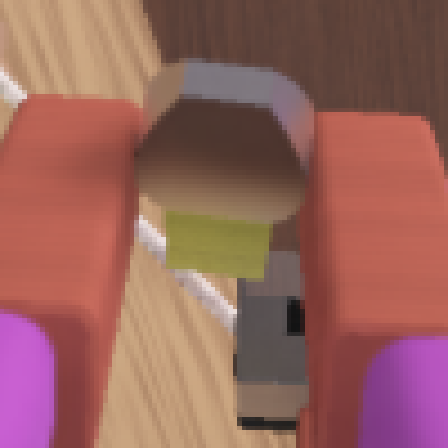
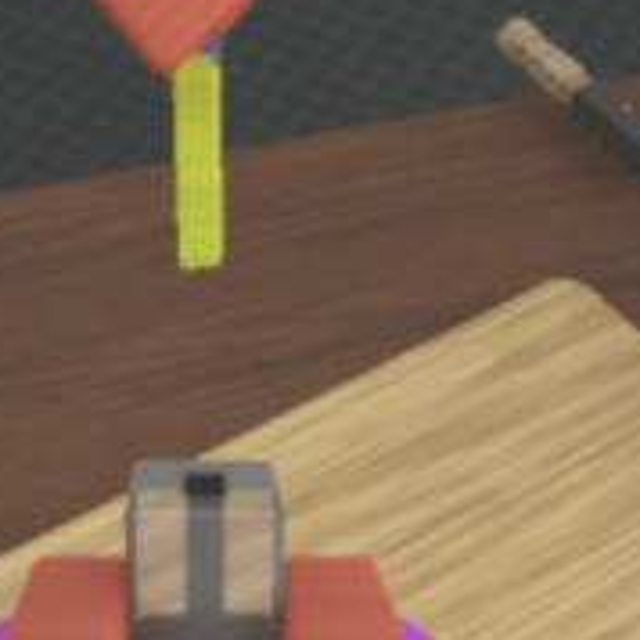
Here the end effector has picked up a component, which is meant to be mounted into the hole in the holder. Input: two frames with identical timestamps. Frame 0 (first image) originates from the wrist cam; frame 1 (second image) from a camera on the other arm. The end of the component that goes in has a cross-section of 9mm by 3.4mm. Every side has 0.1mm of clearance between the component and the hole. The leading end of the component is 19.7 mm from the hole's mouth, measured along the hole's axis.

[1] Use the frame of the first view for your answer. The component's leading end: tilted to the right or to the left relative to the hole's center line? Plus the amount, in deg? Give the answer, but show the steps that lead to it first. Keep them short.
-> Leading end at (217, 257)
30 mm back along its center line: (224, 144)
If it were straight, that would be at (206, 134)
The difference has a component of 18.2 px to the right
At about 13.34 px/mm, that's 18.2 / 13.34 = 1.4 mm
Its tail end leans asin(1.4 / 30) = 3° that way, so its leading end points to the left
Answer: Left, 3°
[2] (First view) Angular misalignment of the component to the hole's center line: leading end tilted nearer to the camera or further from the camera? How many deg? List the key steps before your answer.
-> Leading end at (217, 257)
30 mm back along its center line: (224, 144)
If it were straight, that would be at (206, 134)
The difference has a component of 8.8 px nearer to the camera
At about 12.39 px/mm, that's 8.8 / 12.39 = 0.7 mm
Its tail end leans asin(0.7 / 30) = 1° that way, so its leading end points further from the camera
Answer: Further, 1°
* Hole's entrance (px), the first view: (331, 318)
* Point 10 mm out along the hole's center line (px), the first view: (335, 290)
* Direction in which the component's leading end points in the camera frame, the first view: [-0.02, 0.33, 0.94]
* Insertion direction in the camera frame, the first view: [0.02, 0.35, 0.94]
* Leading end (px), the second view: (201, 261)
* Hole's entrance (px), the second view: (204, 483)
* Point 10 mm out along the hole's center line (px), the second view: (204, 378)
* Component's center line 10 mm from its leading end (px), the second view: (199, 154)
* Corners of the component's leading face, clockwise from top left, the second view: (188, 255), (220, 255), (215, 266), (181, 267)
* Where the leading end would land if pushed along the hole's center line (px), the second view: (201, 456)
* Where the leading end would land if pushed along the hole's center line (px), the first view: (222, 316)
